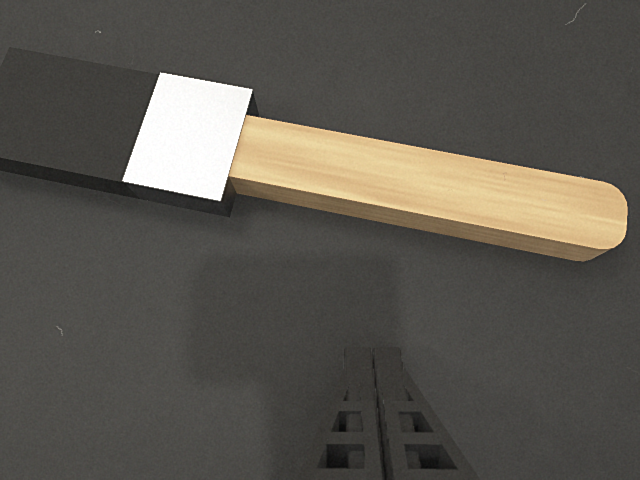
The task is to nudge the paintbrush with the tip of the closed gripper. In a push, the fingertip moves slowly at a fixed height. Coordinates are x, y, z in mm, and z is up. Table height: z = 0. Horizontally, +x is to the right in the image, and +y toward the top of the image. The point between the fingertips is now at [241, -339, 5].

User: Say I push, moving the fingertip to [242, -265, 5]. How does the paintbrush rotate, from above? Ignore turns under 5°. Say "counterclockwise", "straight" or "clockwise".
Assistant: counterclockwise

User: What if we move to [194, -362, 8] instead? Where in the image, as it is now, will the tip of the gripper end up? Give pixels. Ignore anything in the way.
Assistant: [170, 461]
